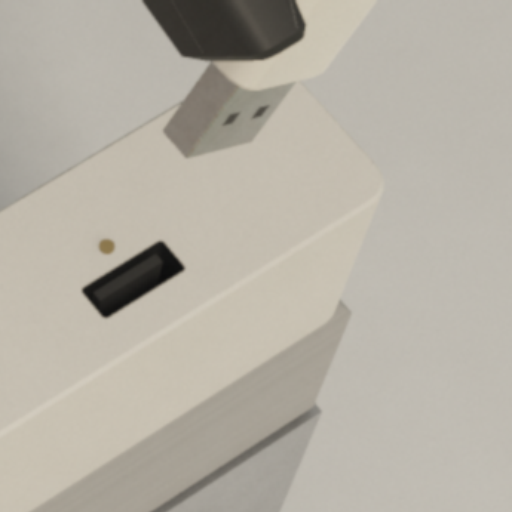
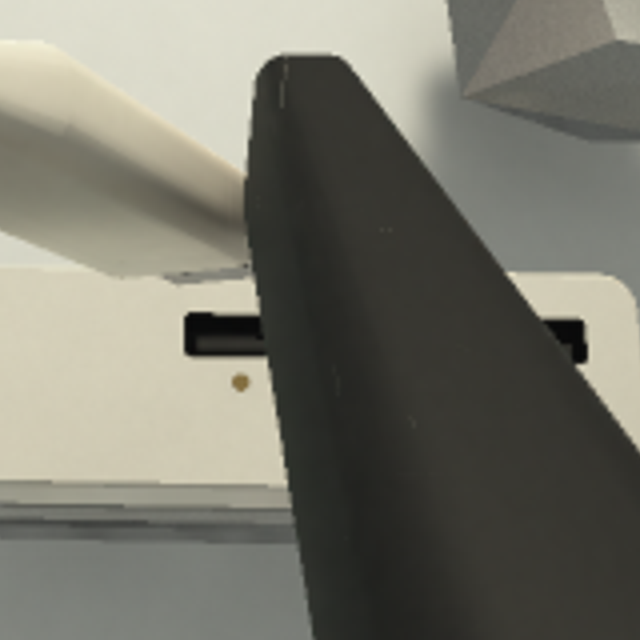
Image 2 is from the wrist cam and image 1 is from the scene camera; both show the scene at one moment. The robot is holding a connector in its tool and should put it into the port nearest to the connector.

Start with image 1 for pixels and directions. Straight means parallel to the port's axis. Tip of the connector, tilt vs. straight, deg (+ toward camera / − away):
24°
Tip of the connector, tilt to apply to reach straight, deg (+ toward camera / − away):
-24°
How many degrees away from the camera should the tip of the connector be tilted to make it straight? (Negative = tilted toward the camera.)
24°
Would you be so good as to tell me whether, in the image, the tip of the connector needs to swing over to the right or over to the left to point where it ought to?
It needs to swing 18° over to the right.
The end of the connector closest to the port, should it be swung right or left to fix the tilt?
It should be swung right.
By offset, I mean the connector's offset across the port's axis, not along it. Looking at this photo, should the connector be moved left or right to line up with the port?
It should be moved left.
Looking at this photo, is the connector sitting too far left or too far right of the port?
It's sitting too far right.
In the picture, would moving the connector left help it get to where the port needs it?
Yes
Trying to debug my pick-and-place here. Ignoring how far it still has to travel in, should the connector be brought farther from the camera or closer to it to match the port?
Closer
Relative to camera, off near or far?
Far
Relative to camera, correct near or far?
Near
